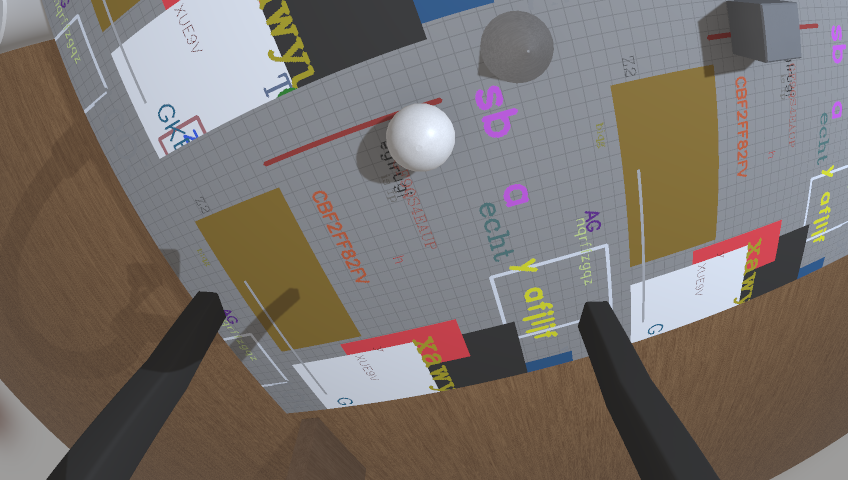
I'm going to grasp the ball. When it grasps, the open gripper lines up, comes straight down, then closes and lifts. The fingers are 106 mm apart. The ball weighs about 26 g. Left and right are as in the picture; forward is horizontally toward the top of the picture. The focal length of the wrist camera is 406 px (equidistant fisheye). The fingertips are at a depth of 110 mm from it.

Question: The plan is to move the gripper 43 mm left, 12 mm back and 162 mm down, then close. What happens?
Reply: A finger hits the ball on the way in.
